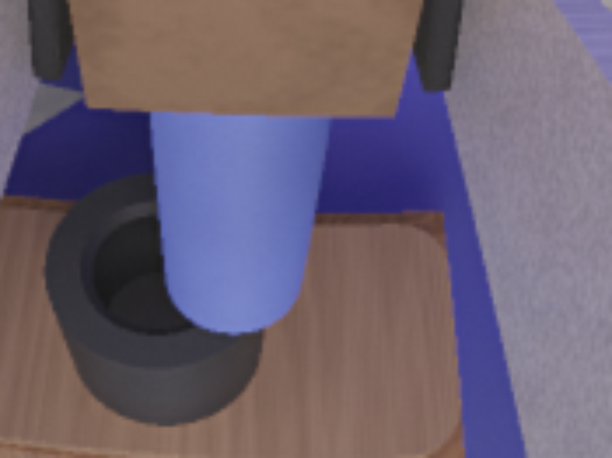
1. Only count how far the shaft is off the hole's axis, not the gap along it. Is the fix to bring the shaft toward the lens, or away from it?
Away from the lens, 8.5 mm.
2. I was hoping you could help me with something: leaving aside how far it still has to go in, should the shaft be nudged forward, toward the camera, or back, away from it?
back
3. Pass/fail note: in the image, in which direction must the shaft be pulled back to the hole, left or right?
Left
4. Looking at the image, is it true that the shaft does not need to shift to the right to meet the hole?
Yes
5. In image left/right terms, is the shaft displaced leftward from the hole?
No
